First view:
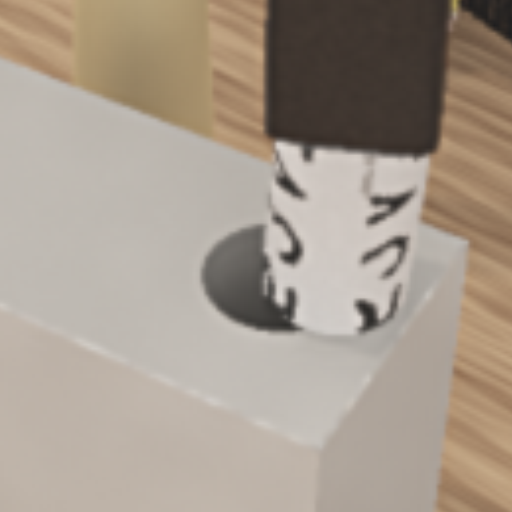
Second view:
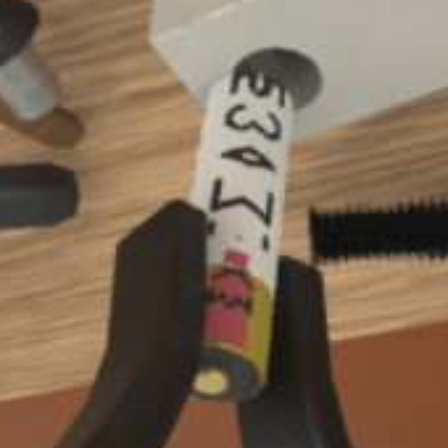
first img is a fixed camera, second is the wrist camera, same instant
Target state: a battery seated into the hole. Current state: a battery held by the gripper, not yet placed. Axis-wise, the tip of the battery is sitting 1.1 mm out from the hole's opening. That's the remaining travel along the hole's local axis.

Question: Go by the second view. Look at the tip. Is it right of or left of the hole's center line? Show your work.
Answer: Tip at [250, 102], hole at [276, 82]
Gap along the axis ≈ 1.1 mm
Pushed straight in, it lands at [250, 97]
Its miss has a component of 25.6 px left
Scale that way ≈ 5.96 px/mm
Offset = 25.6 / 5.96 = 4.3 mm
So: left

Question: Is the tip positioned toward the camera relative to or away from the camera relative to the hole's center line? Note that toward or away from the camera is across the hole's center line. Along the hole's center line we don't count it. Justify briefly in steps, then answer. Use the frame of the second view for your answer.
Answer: The second view: tip at [250, 102], hole at [276, 82]
The first view: tip at [334, 281], hole at [277, 276]
Let g be the gap along the axis, d the offset away from the second view's camera, and s the offset to the right in the second view
s ≈ -4.3 mm
In the second view it looks 3.5 mm out along the axis: 0.7 g + 0.72 d + 0.01 s = 3.5
In the first view it looks 5.6 mm across the axis (right is positive): 0.83 d - 0.56 s = 5.6
Solving: g = 1.1 mm, d = 3.8 mm
So: away

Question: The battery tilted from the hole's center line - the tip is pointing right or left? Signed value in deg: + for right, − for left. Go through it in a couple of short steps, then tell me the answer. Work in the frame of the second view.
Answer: Tip at [250, 102]
50 mm back along its center line: [210, 375]
If it were straight, that would be at [243, 379]
The difference has a component of 33.5 px left
At about 7.76 px/mm, that's 33.5 / 7.76 = 4.3 mm
Its back end leans asin(4.3 / 50) = 5° that way, so its tip points right
So: +5
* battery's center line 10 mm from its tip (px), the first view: [343, 213]
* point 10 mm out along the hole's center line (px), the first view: [281, 203]
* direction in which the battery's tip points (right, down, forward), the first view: [-0.01, 0.69, 0.73]
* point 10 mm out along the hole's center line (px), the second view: [276, 125]
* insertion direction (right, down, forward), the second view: [0.04, -0.65, 0.76]
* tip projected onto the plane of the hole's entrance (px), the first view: [333, 289]
